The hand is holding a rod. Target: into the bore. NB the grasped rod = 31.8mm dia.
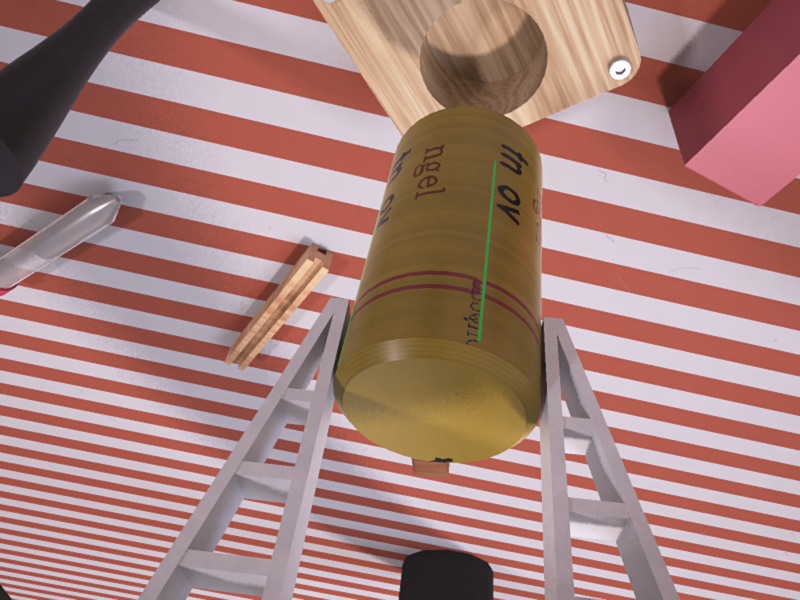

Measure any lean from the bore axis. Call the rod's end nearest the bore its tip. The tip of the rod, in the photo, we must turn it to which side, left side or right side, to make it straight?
left
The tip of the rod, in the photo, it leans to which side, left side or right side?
right
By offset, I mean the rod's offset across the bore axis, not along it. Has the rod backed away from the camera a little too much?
Yes
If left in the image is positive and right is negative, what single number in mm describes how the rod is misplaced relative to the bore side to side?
+2 mm
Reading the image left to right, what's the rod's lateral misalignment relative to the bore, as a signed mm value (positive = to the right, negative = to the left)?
-2 mm
